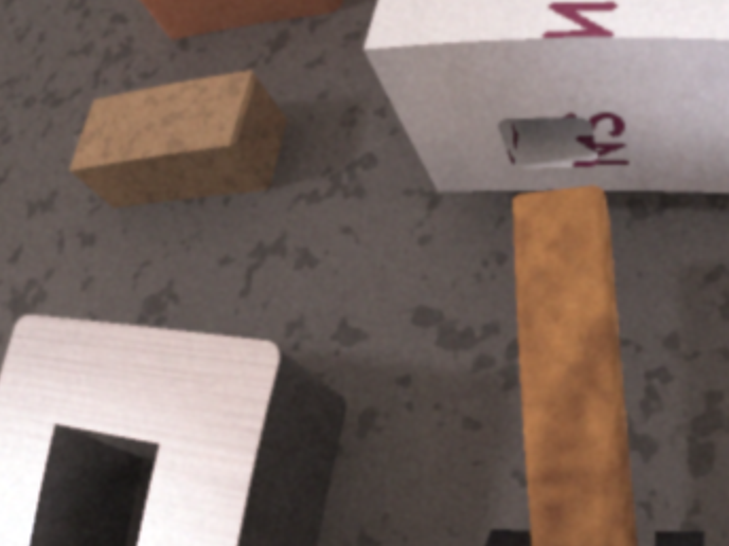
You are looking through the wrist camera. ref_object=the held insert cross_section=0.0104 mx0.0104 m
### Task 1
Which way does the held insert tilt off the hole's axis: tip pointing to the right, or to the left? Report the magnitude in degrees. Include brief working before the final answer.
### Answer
Tip at (562, 207)
30 mm back along its center line: (579, 457)
If it were straight, that would be at (540, 455)
The difference has a component of 39.1 px to the right
At about 9.24 px/mm, that's 39.1 / 9.24 = 4.2 mm
Its tail end leans asin(4.2 / 30) = 8° that way, so its tip points to the left
Answer: Left, 8°
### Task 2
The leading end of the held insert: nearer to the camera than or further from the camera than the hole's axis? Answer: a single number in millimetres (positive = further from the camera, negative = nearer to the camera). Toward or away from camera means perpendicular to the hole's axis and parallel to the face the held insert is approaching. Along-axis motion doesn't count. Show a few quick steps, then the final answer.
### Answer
Tip at (562, 207), hole at (549, 143)
Gap along the axis ≈ 9.8 mm
Pushed straight in, it lands at (570, 139)
Its miss has a component of 6.6 px nearer to the camera
Scale that way ≈ 4.32 px/mm
Offset = 6.6 / 4.32 = 1.5 mm
Answer: -1.5
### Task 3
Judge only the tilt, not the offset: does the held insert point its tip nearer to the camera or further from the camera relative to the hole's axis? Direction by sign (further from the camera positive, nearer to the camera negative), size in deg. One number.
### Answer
-1
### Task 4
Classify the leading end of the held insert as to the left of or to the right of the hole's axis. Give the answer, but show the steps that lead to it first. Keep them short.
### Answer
Tip at (562, 207), hole at (549, 143)
Gap along the axis ≈ 9.8 mm
Pushed straight in, it lands at (570, 139)
Its miss has a component of 20.2 px to the right
Scale that way ≈ 8.06 px/mm
Offset = 20.2 / 8.06 = 2.5 mm
Answer: Right
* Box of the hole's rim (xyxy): [495, 117, 599, 168]
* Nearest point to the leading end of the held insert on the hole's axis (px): (541, 211)
